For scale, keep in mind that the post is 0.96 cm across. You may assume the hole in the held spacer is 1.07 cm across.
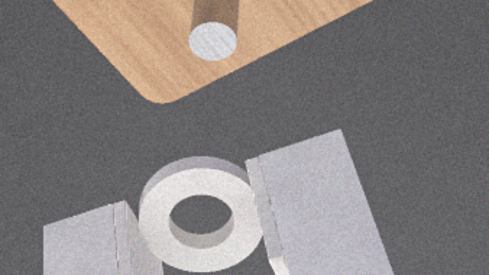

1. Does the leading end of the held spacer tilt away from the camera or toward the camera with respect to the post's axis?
Away
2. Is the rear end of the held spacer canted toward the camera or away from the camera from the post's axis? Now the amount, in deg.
14° toward
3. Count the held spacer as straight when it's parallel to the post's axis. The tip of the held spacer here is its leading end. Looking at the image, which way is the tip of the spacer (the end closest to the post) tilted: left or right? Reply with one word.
left
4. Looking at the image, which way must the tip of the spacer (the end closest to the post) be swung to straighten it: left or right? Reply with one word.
right
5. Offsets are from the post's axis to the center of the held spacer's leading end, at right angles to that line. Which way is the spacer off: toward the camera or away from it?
Away from the camera, 1.6 mm.
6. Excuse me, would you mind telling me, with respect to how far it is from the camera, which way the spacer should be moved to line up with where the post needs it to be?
Nearer the camera
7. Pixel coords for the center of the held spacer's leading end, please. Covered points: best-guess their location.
(200, 208)
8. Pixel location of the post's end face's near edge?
(214, 22)
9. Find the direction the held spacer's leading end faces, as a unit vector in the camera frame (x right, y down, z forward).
[0.13, -0.49, 0.86]
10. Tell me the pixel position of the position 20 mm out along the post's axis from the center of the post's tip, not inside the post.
(206, 104)
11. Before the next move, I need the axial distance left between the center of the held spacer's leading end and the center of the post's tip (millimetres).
45.1
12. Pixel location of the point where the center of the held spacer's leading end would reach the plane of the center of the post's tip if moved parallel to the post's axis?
(215, 48)
